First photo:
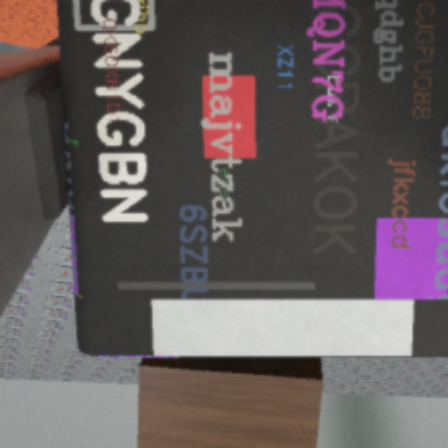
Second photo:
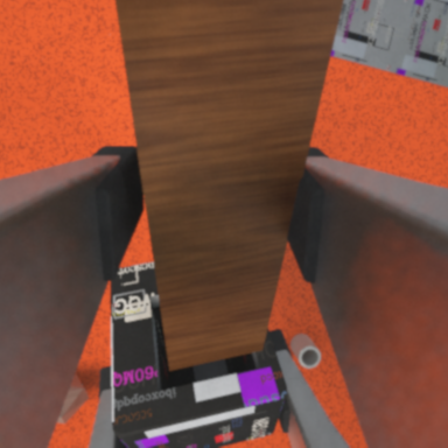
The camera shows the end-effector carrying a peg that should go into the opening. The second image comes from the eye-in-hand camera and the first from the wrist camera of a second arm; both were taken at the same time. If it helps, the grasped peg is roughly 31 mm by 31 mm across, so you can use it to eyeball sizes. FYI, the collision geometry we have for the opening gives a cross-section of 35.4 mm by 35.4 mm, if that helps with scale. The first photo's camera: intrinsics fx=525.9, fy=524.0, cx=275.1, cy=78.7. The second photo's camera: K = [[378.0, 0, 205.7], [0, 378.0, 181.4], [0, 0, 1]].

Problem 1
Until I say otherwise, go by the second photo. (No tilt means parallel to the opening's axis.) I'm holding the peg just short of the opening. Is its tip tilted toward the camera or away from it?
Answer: Toward the camera.
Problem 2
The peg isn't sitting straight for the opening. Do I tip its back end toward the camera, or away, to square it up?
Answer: Toward
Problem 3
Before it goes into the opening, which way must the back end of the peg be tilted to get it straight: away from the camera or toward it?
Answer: The back end must be tilted 3° toward the camera.
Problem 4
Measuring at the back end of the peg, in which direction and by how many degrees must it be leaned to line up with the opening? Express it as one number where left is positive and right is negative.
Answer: +4°
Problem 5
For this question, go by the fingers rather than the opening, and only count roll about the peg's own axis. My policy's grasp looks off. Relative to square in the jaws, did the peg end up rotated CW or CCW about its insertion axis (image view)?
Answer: CCW
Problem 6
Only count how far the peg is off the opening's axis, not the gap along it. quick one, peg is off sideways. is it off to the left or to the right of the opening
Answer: to the right
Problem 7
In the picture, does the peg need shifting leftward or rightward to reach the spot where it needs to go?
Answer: It needs shifting leftward.
